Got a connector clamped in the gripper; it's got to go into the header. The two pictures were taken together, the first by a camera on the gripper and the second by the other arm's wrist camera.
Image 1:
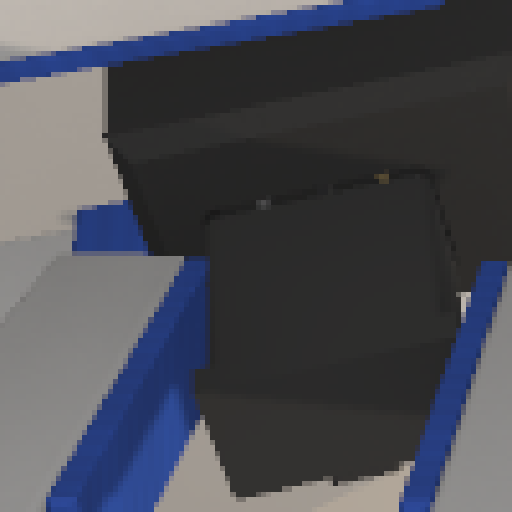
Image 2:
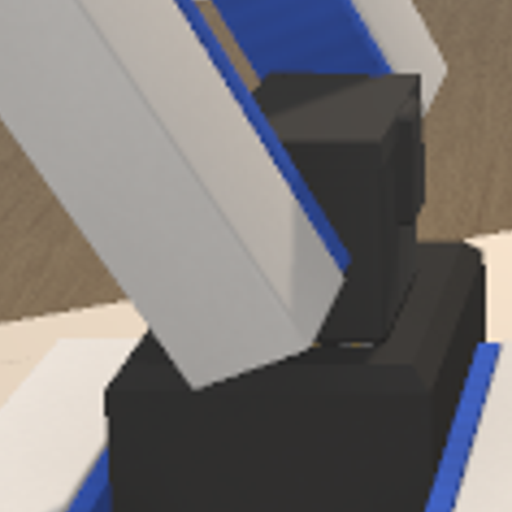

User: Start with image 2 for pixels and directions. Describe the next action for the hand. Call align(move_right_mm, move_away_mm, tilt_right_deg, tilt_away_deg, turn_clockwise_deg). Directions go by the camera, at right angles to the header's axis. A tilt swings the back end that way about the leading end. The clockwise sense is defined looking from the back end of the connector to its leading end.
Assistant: align(-0.1, 0.1, 0, 0, 0)
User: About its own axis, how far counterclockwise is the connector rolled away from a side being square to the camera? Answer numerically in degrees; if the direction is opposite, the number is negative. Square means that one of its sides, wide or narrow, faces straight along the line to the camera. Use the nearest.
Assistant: -12
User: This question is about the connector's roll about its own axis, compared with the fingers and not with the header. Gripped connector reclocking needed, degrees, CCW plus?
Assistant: -5°
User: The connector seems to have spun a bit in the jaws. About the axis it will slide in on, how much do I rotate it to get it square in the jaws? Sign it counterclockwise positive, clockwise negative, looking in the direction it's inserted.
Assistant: -5°
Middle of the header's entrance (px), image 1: (332, 241)
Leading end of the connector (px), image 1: (332, 245)
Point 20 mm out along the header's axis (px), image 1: (348, 473)
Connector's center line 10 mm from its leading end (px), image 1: (340, 357)
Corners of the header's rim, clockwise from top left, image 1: (198, 212), (429, 163), (460, 270), (237, 318)
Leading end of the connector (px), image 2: (328, 303)
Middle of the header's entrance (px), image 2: (327, 305)
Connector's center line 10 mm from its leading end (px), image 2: (324, 173)
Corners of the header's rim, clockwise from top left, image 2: (274, 267), (420, 268), (384, 347), (225, 346)
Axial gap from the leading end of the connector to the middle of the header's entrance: 0.2 mm
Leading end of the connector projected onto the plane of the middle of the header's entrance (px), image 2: (328, 305)
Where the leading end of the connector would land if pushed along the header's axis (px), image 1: (332, 243)
